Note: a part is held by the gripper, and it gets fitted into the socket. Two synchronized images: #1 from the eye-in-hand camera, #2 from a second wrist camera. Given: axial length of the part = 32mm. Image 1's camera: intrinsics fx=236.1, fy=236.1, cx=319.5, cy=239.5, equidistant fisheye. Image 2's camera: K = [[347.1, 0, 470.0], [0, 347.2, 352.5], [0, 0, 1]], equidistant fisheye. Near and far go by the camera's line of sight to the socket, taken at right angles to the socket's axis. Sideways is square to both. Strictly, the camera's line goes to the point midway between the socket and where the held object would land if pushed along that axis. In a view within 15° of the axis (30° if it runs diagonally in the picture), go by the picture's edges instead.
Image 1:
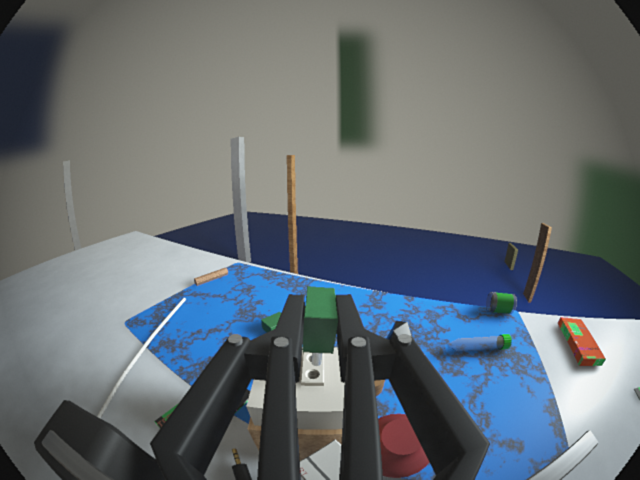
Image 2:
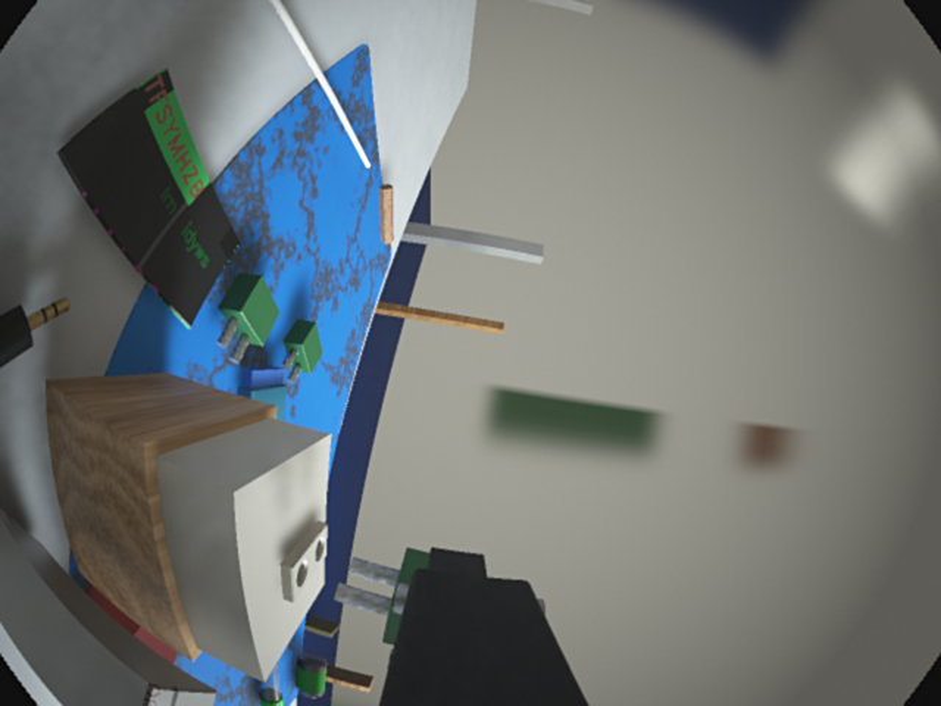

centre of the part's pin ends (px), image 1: [316, 354]
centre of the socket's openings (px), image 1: [312, 365]
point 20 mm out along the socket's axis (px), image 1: [312, 337]
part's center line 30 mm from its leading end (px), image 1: [320, 304]
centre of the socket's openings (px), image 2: [311, 561]
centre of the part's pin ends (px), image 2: [345, 577]
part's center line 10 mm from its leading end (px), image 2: [384, 589]
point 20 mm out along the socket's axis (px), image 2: [388, 581]
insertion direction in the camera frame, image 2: [-0.99, -0.17, -0.02]
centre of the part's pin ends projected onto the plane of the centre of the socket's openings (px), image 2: [311, 567]
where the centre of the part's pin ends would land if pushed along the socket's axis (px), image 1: [316, 366]
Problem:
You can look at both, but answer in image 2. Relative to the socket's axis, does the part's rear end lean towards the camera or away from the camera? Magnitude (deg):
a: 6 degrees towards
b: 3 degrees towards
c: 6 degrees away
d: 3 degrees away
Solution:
d
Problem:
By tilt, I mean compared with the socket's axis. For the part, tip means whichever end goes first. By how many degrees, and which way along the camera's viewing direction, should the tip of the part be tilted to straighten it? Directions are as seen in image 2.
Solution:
3° away from the camera
